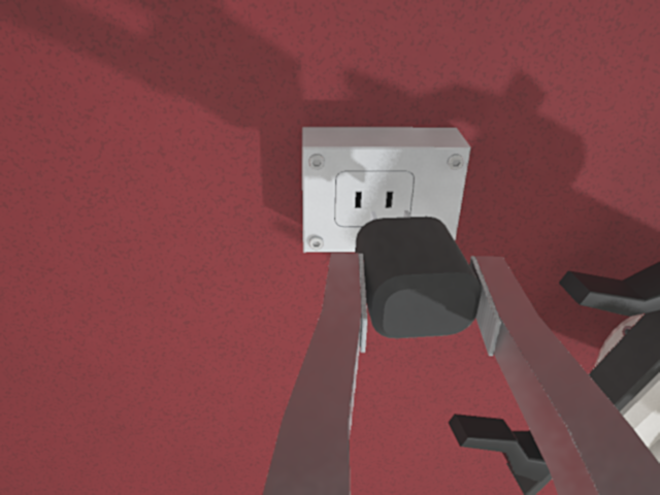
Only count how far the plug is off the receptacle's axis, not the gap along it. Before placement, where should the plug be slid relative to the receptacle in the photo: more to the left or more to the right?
It should be slid more to the left.
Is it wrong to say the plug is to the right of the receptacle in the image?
No
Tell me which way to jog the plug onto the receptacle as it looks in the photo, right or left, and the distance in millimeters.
Left, 4 millimeters
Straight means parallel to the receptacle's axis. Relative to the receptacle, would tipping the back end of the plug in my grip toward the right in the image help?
No
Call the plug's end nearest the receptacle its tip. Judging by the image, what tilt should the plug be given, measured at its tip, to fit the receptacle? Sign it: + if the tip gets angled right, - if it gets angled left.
4°
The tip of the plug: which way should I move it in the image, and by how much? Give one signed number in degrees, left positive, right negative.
-4°
